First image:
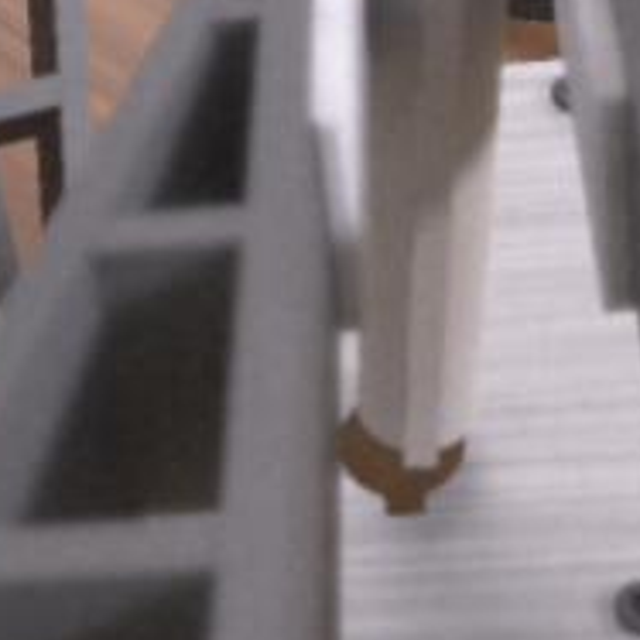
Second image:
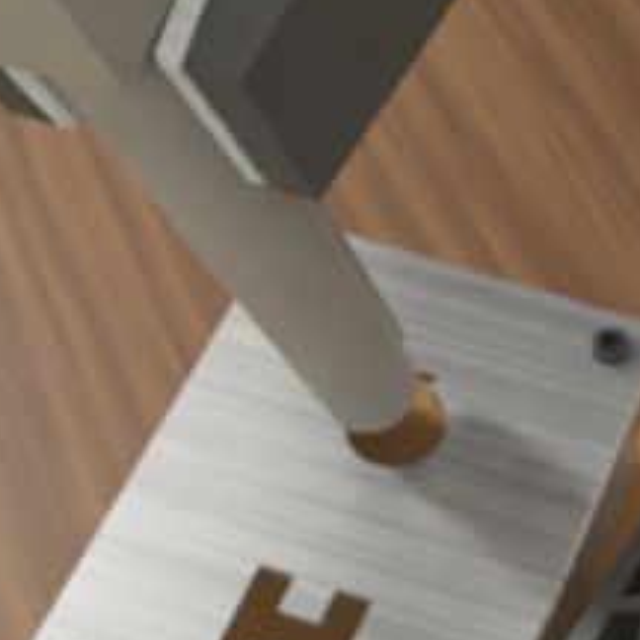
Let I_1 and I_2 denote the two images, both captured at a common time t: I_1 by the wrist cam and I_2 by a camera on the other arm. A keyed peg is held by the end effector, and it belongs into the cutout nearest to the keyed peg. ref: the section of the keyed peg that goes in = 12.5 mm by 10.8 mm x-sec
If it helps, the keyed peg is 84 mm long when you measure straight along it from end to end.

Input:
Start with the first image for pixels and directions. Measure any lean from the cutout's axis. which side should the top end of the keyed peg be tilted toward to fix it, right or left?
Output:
left

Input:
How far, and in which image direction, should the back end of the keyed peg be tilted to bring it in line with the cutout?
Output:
7° to the left

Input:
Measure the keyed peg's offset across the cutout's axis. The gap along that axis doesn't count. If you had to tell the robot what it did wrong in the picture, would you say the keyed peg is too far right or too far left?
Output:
I'd say it's too far right.

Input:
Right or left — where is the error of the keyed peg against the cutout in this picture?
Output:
Right

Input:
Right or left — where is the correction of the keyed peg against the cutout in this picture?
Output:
Left

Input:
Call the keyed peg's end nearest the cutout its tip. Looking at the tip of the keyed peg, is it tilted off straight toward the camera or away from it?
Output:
Toward
